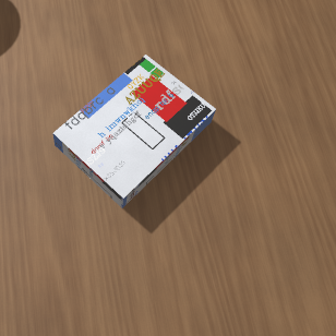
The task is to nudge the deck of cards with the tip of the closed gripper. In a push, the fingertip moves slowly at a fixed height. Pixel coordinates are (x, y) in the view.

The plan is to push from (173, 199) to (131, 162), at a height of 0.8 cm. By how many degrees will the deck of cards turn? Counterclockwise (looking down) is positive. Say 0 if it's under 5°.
-22
